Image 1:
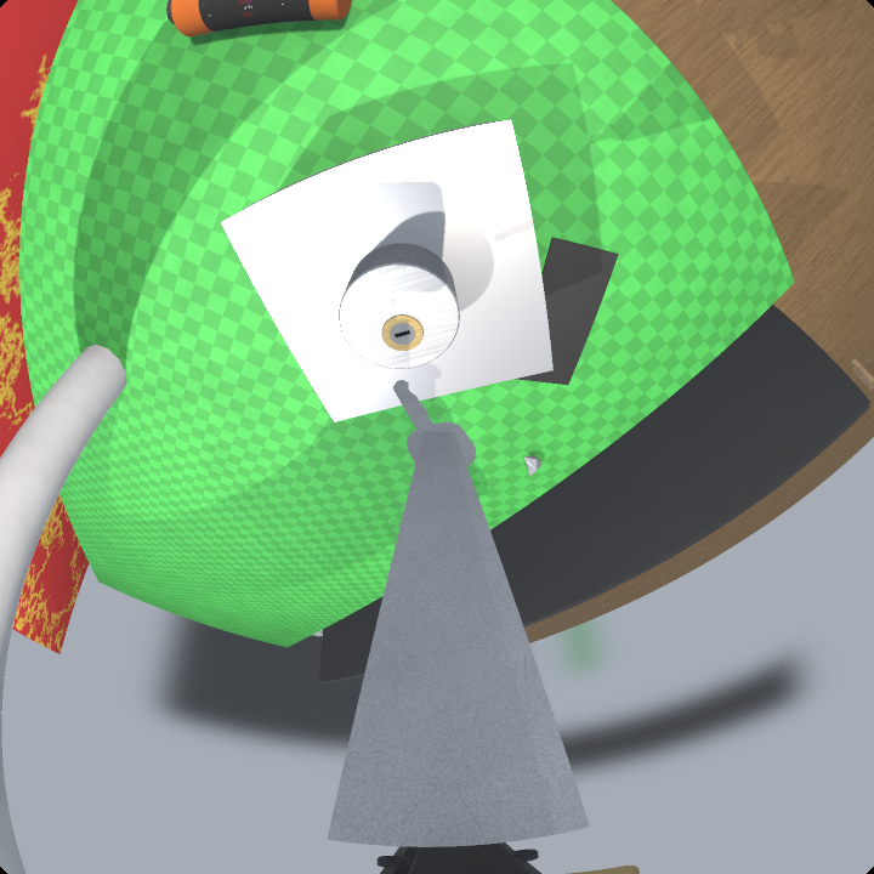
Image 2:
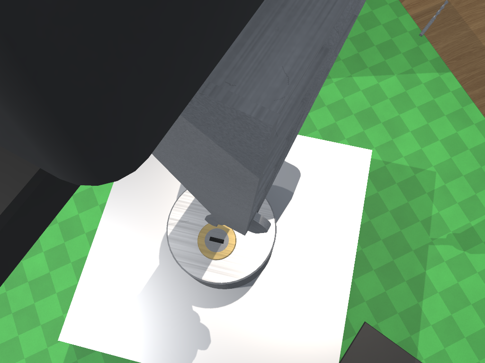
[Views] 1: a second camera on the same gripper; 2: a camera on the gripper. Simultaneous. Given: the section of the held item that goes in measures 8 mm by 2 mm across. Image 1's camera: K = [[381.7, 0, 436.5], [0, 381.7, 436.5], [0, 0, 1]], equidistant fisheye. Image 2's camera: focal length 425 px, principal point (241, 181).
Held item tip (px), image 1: (399, 382)
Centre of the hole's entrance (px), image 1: (402, 334)
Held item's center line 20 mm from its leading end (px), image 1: (416, 408)
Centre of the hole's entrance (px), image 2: (216, 240)
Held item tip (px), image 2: (211, 222)
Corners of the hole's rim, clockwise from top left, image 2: (210, 236), (224, 239), (223, 243), (209, 240)
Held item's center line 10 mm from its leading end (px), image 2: (216, 220)
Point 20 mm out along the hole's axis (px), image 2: (213, 233)
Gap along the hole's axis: 44 mm
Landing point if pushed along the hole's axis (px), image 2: (218, 239)
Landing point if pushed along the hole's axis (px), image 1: (403, 332)

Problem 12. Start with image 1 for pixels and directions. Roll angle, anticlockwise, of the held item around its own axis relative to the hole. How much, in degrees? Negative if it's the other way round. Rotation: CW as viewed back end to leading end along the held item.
-15

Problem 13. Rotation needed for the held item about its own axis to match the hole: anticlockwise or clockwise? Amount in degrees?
15° anticlockwise

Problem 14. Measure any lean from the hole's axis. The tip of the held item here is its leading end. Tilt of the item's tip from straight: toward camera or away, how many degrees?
Away, 4°

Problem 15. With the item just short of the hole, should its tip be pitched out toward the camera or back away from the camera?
Out toward the camera

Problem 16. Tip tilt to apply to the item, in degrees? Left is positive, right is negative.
-21°

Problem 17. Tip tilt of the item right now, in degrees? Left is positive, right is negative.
+21°
